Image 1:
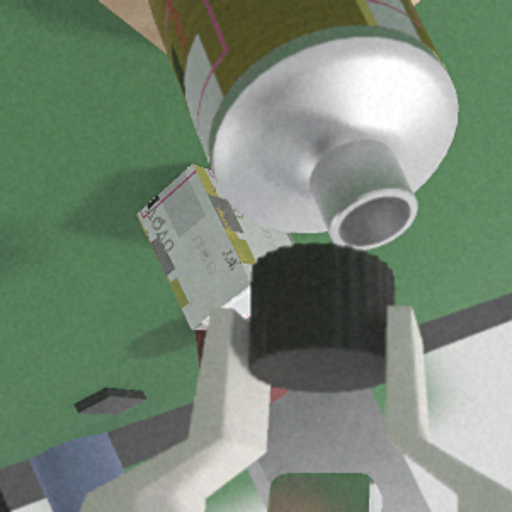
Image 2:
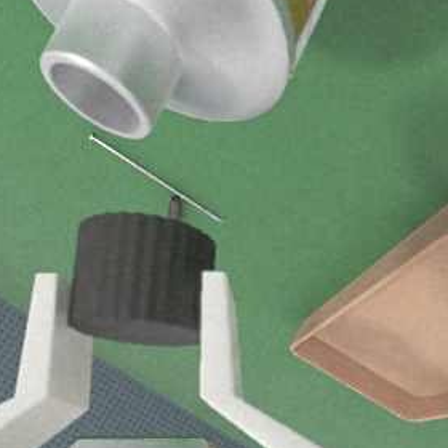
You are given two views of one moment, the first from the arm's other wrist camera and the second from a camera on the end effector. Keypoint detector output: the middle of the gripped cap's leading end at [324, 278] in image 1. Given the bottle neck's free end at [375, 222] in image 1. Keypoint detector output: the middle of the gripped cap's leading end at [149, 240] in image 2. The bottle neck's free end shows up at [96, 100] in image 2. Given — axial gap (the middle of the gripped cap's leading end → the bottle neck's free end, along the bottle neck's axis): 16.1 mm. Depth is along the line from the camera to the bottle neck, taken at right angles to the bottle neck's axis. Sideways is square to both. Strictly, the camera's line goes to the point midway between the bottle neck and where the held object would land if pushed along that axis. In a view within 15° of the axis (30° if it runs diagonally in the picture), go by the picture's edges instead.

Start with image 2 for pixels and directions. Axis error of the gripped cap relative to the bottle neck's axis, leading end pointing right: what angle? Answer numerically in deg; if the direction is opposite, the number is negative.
-18
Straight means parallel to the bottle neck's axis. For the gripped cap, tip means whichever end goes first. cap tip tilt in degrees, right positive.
-18
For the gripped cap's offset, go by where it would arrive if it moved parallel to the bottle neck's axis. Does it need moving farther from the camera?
No.
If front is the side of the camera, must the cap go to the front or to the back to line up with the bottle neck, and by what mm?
To the front, 6 mm.
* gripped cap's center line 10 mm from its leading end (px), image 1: [325, 326]
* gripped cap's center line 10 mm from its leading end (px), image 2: [144, 288]
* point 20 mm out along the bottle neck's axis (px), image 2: [45, 196]
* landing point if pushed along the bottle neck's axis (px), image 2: [183, 171]
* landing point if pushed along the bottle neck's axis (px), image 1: [296, 210]
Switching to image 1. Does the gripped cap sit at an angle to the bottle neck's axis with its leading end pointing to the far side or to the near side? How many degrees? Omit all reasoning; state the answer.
1° to the far side
